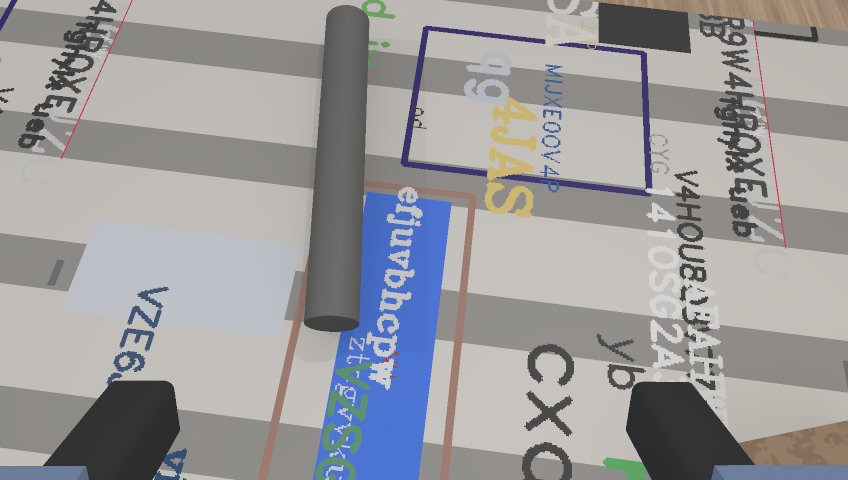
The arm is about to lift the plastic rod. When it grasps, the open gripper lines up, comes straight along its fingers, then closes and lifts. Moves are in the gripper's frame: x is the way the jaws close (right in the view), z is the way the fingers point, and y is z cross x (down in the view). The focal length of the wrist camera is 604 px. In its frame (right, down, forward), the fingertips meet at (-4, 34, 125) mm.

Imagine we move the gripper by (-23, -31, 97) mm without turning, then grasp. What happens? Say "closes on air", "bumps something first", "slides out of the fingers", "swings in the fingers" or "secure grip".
slides out of the fingers
